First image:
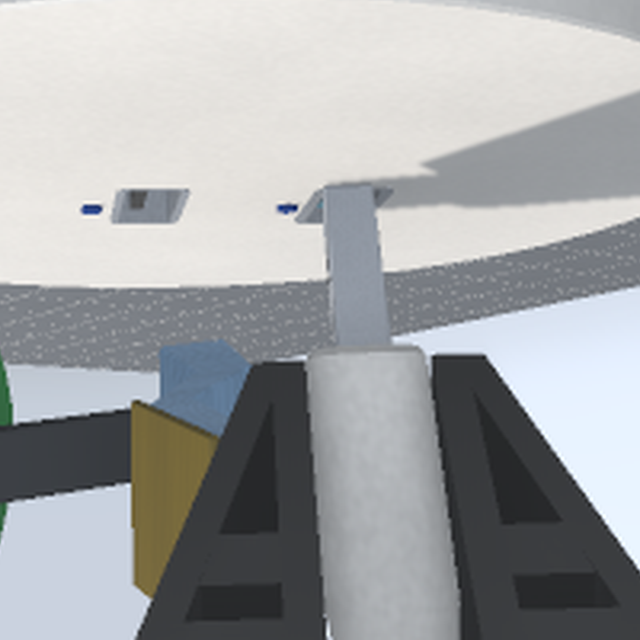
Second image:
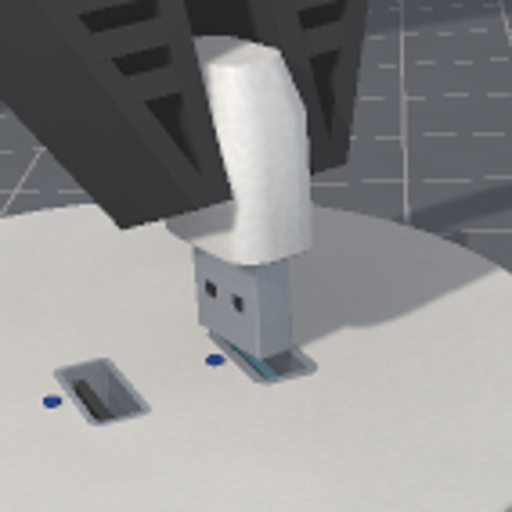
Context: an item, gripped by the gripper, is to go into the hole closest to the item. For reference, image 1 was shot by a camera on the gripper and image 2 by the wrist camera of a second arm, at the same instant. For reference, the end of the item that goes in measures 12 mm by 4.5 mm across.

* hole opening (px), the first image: (342, 206)
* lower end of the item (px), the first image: (346, 200)
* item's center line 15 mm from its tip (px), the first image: (367, 404)
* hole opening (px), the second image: (261, 350)
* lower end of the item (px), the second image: (245, 337)
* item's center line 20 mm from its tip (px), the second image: (232, 168)
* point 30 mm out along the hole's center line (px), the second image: (243, 89)
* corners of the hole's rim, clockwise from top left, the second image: (215, 333), (257, 322), (309, 368), (264, 380)
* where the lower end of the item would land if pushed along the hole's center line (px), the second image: (245, 338)
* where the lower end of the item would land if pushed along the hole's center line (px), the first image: (346, 197)
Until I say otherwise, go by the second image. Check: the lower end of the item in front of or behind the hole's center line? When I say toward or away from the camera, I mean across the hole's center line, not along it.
behind
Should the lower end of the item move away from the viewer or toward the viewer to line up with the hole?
toward
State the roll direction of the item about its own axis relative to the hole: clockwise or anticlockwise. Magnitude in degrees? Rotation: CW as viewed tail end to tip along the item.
10 degrees anticlockwise
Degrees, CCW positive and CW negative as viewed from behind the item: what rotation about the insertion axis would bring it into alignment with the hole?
-10°
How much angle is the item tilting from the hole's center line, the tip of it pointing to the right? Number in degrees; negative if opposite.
0
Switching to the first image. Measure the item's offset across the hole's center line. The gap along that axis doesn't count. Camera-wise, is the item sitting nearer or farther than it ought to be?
nearer
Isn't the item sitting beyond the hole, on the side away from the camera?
No
